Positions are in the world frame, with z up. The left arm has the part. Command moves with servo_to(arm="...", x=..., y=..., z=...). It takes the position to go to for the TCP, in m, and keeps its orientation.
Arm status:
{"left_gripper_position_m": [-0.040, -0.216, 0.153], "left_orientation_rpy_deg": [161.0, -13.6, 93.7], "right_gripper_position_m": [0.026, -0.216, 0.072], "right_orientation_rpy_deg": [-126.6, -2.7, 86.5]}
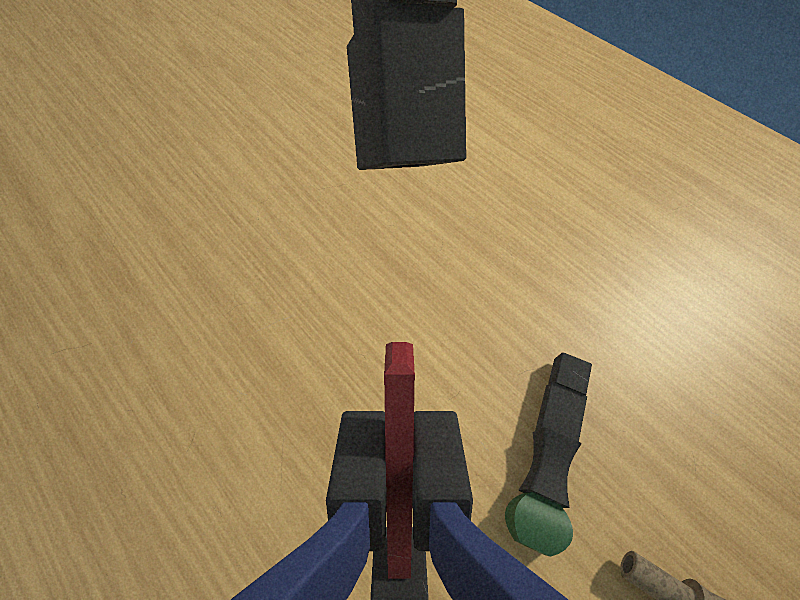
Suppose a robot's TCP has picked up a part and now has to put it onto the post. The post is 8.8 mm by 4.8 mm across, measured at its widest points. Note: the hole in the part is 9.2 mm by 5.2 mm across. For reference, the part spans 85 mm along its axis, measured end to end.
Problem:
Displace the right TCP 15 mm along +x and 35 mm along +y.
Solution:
servo_to(arm="right", x=0.041, y=-0.181, z=0.072)
